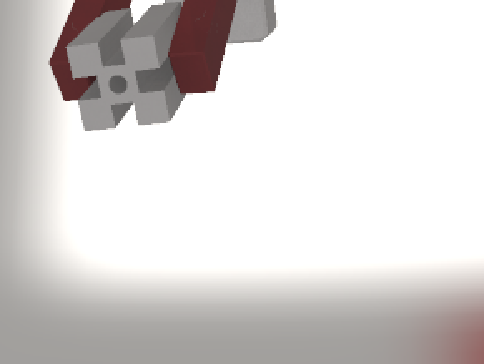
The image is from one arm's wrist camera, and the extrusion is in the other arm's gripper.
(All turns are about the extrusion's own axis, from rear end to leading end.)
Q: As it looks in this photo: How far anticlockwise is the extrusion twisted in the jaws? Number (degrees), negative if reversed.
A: 2
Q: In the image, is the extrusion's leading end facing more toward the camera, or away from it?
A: toward
